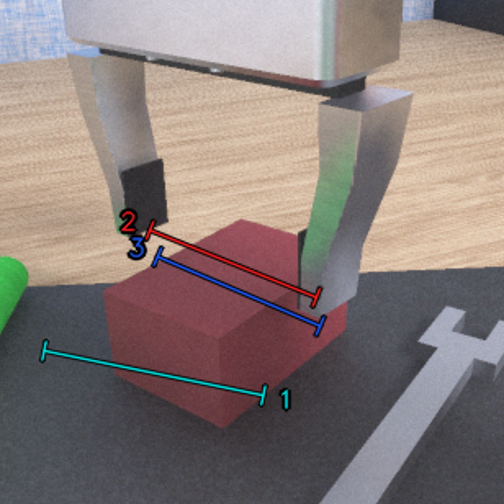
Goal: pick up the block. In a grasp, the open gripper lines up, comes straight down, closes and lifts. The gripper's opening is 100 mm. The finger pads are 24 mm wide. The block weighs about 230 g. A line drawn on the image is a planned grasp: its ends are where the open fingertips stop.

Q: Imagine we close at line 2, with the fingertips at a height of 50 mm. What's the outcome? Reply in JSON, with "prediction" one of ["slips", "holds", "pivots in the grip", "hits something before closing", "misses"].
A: {"prediction": "misses"}
